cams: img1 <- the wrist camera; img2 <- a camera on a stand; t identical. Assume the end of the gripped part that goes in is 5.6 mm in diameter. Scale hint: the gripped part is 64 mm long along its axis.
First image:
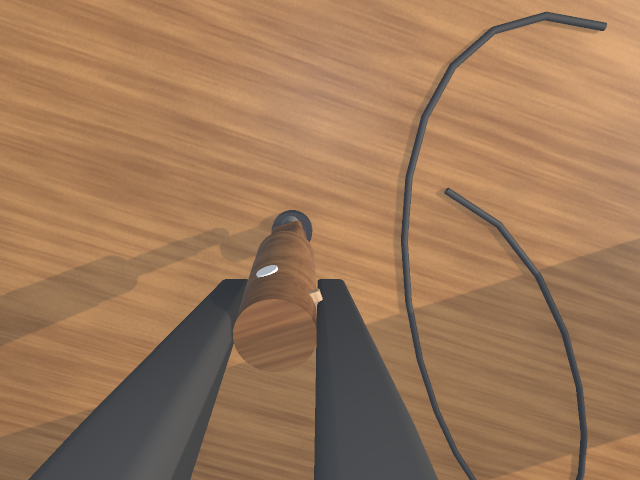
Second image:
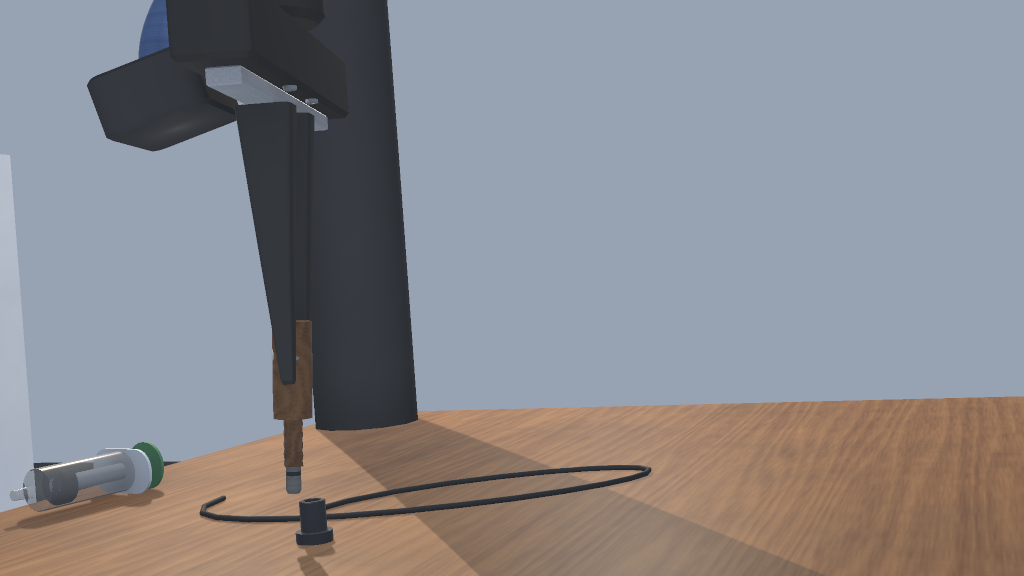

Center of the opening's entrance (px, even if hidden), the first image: (289, 242)
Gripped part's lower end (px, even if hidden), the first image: (290, 223)
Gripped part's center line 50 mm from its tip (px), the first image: (280, 299)
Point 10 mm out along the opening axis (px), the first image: (287, 252)
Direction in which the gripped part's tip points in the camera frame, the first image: [-0.02, -0.34, 0.94]
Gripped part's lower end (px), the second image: (293, 493)
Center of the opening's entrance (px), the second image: (312, 499)
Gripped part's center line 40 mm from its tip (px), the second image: (292, 385)
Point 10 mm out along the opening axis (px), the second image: (310, 473)
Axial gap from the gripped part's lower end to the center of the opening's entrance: 2.9 mm
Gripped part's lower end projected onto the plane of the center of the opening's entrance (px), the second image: (294, 500)
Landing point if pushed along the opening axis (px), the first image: (291, 221)
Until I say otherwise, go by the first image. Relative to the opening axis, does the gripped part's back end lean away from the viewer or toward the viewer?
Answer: Away
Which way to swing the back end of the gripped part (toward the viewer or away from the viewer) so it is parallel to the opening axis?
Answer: Toward
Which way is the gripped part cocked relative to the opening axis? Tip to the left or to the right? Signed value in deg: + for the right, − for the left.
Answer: -2
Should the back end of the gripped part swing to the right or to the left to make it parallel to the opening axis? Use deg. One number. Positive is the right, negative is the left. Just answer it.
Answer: -2
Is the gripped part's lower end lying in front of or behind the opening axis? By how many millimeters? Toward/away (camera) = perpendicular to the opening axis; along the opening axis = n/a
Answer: In front, 6.8 mm
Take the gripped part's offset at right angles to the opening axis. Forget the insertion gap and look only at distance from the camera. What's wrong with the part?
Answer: Too close to the camera.
